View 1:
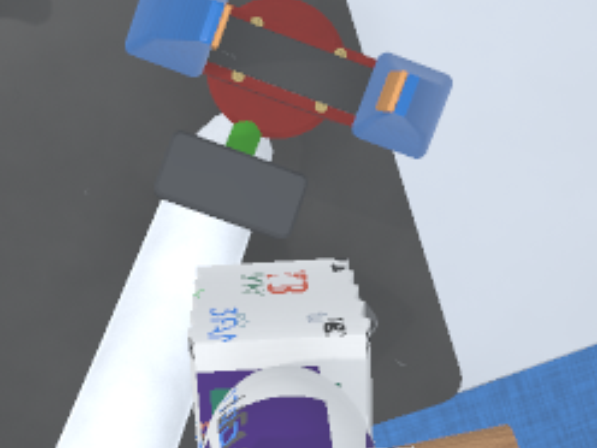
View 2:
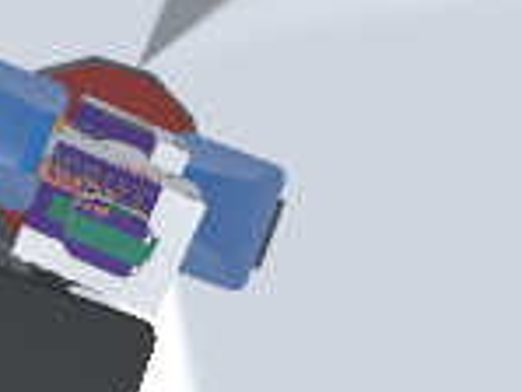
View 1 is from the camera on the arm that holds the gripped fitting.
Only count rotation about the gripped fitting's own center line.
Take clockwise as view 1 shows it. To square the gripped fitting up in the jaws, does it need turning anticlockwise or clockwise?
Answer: clockwise
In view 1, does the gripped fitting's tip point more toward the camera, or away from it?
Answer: away
